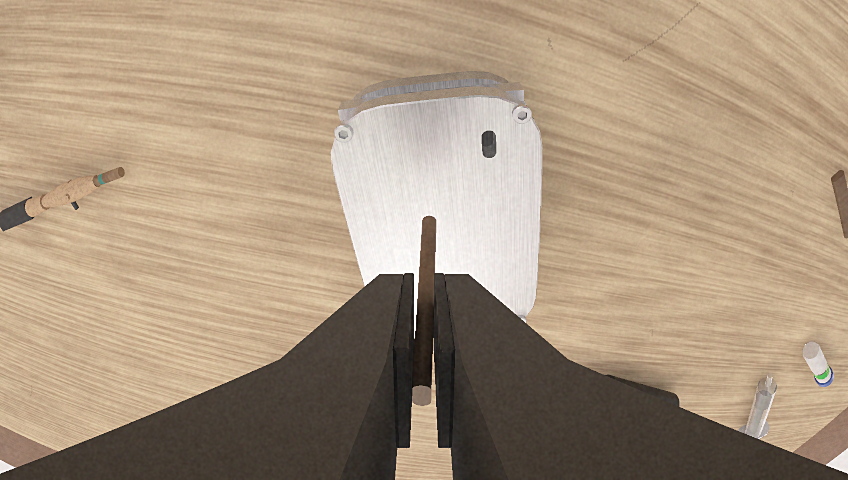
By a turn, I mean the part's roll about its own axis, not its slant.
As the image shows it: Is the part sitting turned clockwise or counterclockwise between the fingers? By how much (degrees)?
0°

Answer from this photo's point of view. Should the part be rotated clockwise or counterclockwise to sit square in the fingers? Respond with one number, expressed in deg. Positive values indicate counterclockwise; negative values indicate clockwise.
0
